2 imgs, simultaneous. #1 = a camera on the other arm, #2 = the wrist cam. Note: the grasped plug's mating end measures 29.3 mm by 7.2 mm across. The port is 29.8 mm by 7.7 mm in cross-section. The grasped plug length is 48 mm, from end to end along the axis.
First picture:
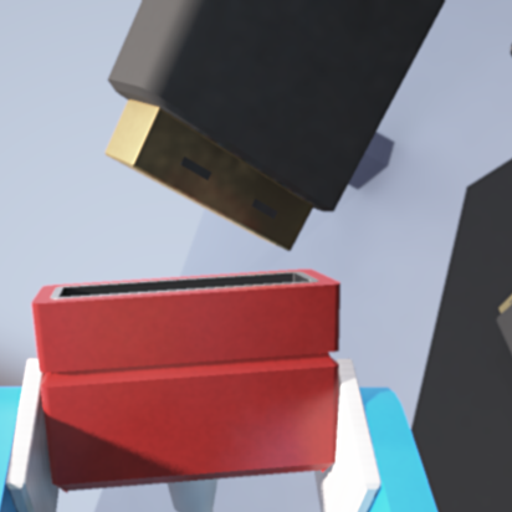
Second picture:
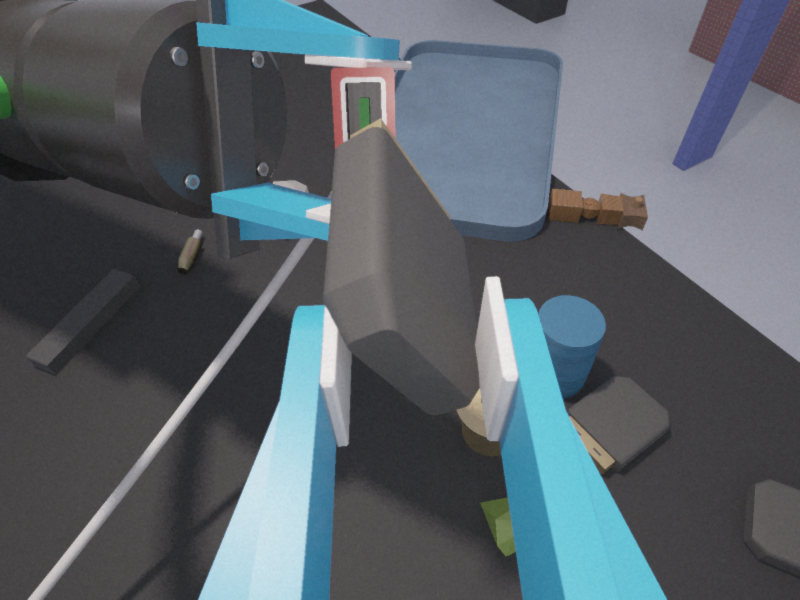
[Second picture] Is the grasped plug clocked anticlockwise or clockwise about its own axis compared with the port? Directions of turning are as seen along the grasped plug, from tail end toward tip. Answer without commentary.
anticlockwise
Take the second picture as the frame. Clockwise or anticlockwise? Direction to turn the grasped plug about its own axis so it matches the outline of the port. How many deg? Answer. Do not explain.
clockwise, 31 deg
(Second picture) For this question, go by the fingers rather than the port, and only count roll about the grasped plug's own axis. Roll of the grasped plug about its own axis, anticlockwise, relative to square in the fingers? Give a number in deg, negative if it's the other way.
30
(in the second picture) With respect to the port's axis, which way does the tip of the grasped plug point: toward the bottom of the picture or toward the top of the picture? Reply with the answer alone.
up
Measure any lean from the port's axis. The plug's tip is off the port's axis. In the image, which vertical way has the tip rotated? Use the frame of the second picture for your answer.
Up
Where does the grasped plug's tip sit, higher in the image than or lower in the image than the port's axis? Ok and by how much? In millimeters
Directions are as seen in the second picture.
lower, 3.9 mm
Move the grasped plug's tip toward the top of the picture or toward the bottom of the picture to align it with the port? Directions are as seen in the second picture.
up
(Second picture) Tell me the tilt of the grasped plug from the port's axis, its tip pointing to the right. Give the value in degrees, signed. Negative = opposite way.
-1
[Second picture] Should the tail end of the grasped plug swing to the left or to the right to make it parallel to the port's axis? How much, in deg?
left, 1 deg
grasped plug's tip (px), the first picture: (204, 207)
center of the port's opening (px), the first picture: (183, 284)
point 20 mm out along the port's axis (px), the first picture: (175, 109)
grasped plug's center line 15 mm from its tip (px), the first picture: (257, 97)
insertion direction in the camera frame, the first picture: [0.05, 0.96, 0.28]
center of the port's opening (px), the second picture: (365, 154)
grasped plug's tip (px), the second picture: (403, 178)
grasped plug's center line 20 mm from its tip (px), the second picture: (407, 246)
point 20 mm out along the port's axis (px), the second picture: (360, 167)
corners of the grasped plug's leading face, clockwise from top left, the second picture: (349, 134), (381, 117), (450, 215), (422, 227)
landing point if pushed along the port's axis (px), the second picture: (403, 172)
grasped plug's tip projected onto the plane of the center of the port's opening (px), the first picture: (206, 273)
